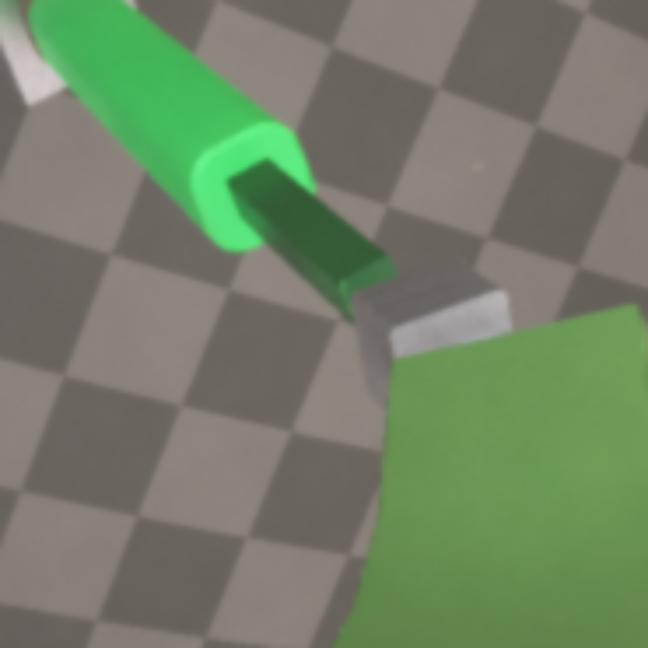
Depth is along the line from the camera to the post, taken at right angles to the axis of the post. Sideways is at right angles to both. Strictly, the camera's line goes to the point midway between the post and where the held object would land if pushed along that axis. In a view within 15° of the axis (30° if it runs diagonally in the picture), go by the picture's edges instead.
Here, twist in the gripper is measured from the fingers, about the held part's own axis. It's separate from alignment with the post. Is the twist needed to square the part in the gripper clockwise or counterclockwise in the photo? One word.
counterclockwise
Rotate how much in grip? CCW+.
+11°
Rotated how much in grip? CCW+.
-11°
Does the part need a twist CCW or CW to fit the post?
It needs an 11° twist CCW.
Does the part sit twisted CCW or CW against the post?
It sits twisted 11° CW.
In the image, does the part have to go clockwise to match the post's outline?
No.
